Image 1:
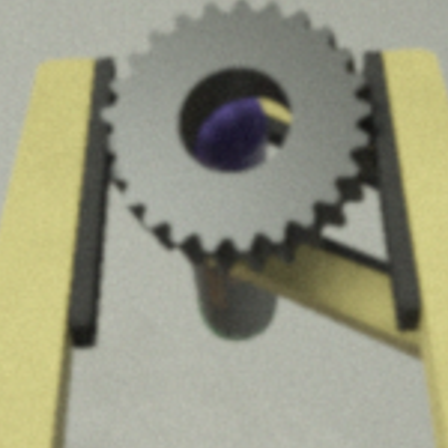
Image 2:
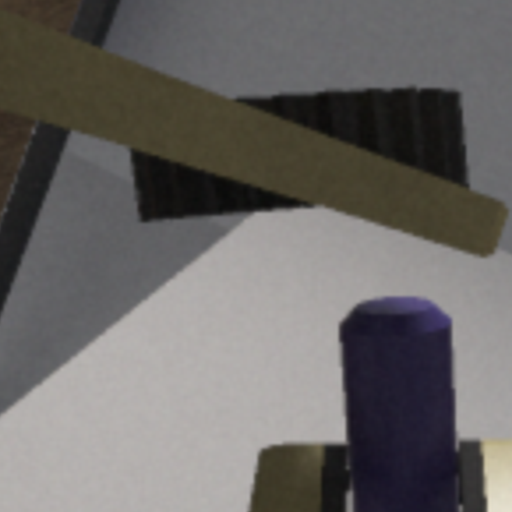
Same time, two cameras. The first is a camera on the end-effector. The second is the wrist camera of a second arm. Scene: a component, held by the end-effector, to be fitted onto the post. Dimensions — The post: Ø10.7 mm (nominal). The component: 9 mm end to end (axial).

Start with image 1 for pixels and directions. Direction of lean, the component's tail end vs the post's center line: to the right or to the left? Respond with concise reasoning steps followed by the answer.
Leading end at (248, 148)
10 mm back along its center line: (231, 114)
If it were straight, that would be at (247, 112)
The difference has a component of 15.8 px to the left
At about 9.68 px/mm, that's 15.8 / 9.68 = 1.6 mm
Its tail end leans asin(1.6 / 10) = 9° that way, so its leading end points to the right
Answer: Left
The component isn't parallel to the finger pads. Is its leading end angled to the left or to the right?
Right
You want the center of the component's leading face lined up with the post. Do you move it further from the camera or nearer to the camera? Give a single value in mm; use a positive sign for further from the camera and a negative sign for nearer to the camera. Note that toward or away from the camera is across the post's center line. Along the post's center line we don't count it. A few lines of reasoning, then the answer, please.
Image 1: leading end at (248, 148), post at (223, 117)
Image 2: leading end at (307, 207), post at (394, 305)
Let g be the gap along the axis, d the offset away from image 1's camera, and s the offset to the right in image 1
s ≈ 2.7 mm
In image 1 it looks -3.7 mm out along the axis: 0.4 g + 0.92 d - 0.02 s = -3.7
In image 2 it looks 8.9 mm out along the axis: 0.97 g + 0.07 d - 0.21 s = 8.9
Solving: g = 10.4 mm, d = -8.5 mm
Answer: 8.5
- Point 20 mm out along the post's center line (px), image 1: (217, 42)
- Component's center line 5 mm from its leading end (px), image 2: (300, 149)
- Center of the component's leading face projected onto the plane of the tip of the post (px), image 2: (316, 322)
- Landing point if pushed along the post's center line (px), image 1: (249, 181)
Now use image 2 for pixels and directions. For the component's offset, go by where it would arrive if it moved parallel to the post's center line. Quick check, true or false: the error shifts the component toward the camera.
True
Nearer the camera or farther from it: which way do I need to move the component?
Farther from it.
